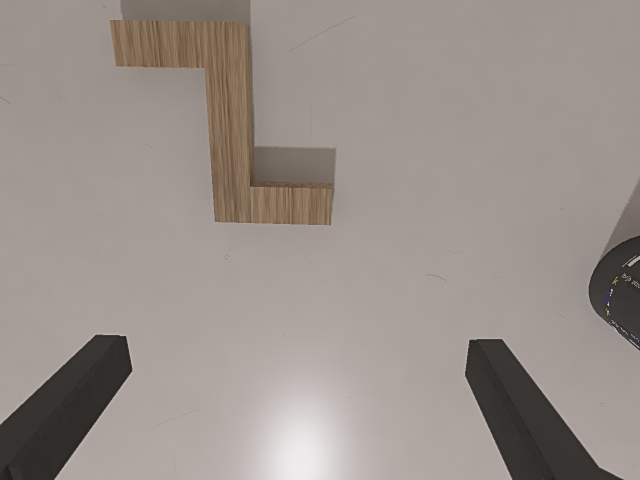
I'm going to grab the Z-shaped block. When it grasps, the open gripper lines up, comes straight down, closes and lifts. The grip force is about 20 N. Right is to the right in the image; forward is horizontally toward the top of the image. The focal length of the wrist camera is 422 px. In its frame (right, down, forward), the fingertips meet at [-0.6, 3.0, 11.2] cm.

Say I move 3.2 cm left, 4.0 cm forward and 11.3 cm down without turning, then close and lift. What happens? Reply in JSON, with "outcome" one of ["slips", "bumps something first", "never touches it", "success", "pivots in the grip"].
{"outcome": "success"}
